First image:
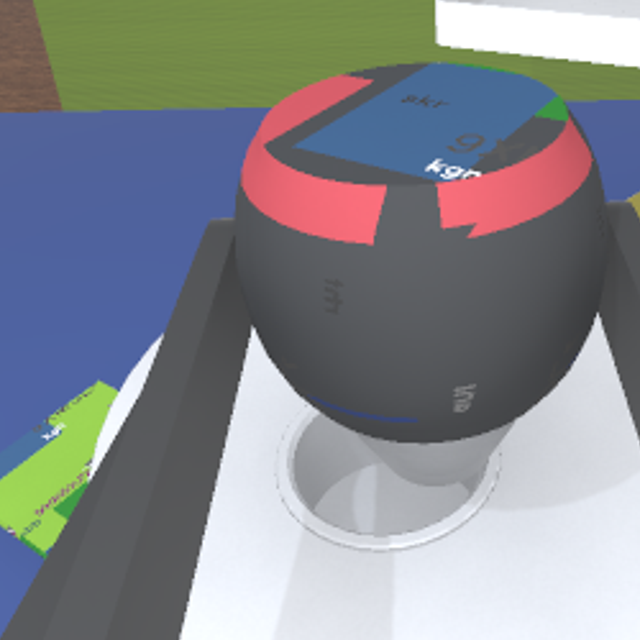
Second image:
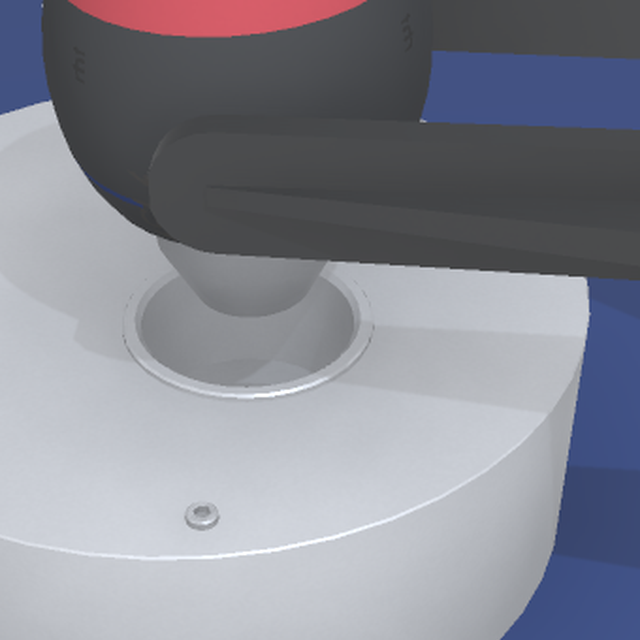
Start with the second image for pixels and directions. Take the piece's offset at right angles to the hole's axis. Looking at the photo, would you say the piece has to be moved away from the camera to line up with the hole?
No

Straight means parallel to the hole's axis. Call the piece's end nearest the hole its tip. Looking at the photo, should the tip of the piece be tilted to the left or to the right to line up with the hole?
To the left.

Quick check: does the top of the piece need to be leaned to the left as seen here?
No.

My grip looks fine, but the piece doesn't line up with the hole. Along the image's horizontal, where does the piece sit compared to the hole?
To the right of it.

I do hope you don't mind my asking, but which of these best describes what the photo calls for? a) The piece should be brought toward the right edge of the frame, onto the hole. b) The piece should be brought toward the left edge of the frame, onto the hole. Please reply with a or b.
b

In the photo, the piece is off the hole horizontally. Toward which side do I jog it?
The left side
